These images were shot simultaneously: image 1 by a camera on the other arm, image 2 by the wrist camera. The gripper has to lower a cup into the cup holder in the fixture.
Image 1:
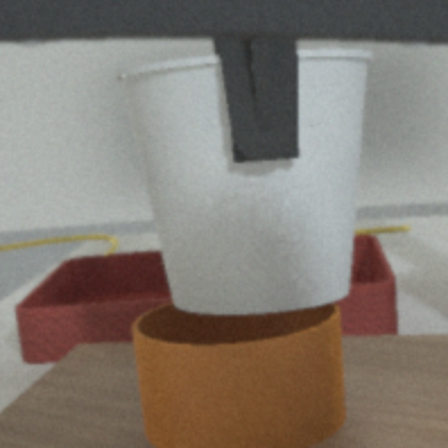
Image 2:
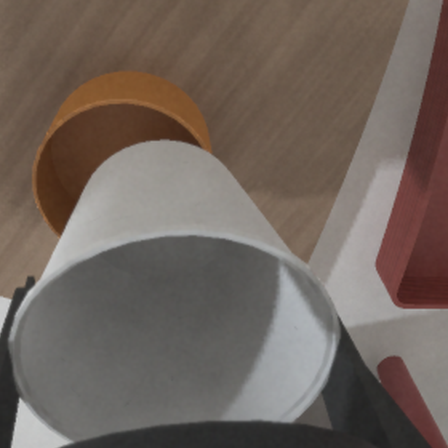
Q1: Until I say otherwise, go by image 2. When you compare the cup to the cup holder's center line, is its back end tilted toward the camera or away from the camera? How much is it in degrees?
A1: away, 0.5 deg

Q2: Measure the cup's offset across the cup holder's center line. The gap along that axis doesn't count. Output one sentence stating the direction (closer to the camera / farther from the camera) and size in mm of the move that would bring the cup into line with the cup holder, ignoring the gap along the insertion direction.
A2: Move it 7.5 mm closer to the camera.

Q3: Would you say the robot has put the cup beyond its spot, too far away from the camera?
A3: Yes
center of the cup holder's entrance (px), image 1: [235, 315]
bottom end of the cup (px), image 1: [261, 296]
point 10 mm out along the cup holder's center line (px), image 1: [232, 281]
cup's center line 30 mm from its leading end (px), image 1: [254, 196]
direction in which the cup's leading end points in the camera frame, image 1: [0.08, 0.97, 0.22]
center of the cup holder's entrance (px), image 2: [123, 188]
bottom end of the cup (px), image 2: [161, 214]
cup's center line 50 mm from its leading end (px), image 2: [171, 314]
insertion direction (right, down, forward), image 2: [0.06, -0.36, 0.93]
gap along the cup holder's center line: 1.8 mm
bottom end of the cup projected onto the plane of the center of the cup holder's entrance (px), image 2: [161, 211]
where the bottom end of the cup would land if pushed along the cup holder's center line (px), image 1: [262, 302]
